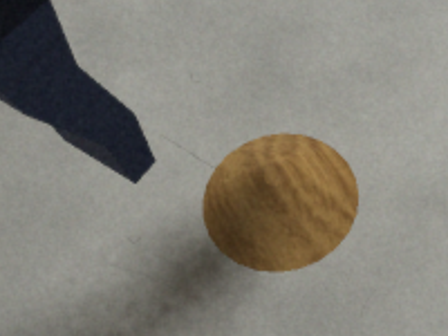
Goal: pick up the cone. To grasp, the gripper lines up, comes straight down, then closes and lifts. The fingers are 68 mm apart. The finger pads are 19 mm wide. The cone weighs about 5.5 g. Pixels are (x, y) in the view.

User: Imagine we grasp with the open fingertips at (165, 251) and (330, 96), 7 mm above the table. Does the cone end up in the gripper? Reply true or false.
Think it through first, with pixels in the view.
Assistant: Way in: clear.
The fingers overlap it by 7 mm from their tips.
They meet a corner or a slope.
That's too steep for friction to hold.
Answer: false
